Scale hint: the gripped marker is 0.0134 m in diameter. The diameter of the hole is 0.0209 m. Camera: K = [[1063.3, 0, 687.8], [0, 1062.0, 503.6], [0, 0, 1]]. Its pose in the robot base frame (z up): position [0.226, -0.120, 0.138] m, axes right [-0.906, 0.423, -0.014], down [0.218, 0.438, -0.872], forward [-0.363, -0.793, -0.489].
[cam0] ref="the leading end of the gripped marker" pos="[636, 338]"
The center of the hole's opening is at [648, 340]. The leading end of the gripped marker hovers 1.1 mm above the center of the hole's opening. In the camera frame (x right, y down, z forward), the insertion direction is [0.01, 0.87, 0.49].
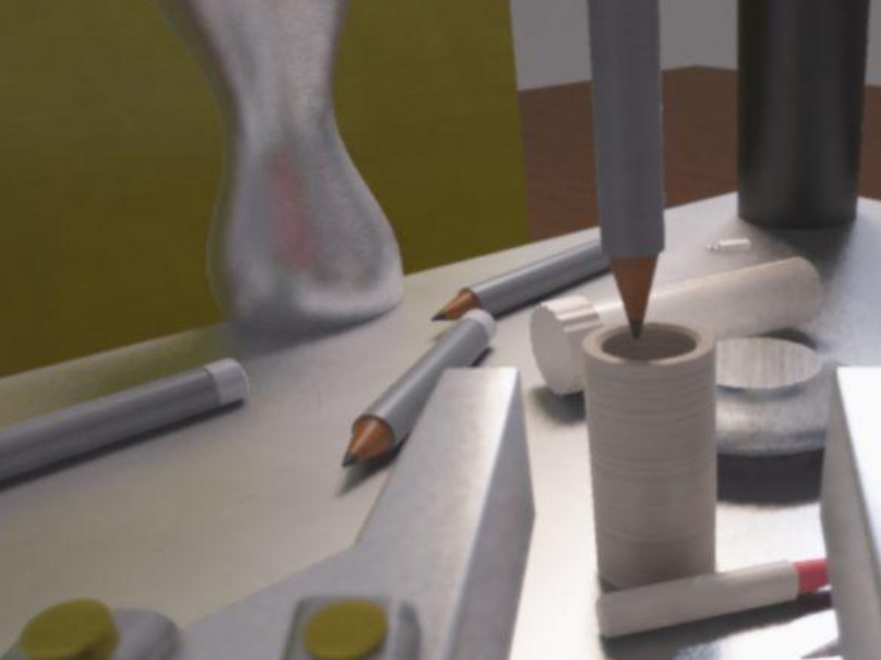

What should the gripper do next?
It's lined up and straight, so guide it straight in.

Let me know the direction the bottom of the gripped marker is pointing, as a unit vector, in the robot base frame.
[0.00, 0.00, -1.00]

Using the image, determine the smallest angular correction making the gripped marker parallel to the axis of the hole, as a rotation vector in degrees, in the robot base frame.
[0, 0, 0]

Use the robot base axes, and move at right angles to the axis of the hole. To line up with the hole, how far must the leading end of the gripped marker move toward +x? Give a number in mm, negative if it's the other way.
-2.8

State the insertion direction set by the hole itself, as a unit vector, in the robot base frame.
[0.00, 0.00, -1.00]
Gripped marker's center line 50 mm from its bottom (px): [626, 91]
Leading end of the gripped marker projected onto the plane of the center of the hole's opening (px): [636, 342]
